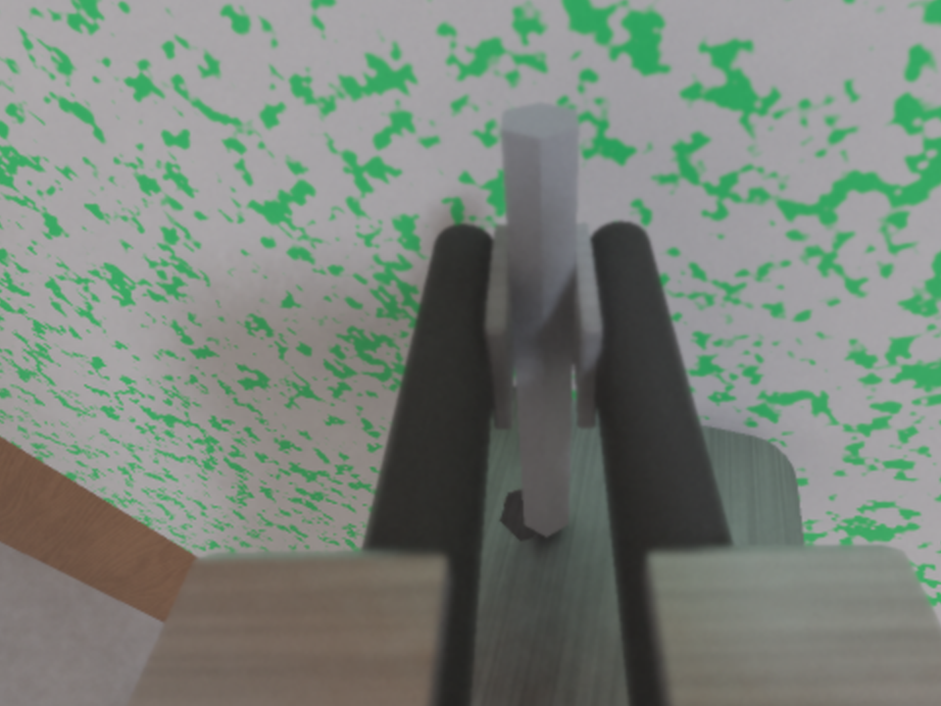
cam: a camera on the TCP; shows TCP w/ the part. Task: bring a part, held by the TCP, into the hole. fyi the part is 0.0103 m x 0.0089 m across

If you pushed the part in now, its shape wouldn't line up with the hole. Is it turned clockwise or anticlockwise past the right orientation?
It's turned anticlockwise past it.
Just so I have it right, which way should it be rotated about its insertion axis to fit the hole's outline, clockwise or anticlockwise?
Clockwise
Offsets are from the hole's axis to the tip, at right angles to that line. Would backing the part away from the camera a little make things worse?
No
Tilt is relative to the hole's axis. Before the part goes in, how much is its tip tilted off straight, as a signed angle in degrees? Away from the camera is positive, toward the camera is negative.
-3°
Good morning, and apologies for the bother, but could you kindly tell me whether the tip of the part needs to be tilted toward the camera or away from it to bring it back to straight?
Away
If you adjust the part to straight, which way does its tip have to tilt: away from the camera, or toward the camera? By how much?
Away from the camera, 3 degrees
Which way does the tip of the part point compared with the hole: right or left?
Right
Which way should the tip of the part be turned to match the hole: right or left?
Left
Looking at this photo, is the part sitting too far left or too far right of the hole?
It's sitting too far right.
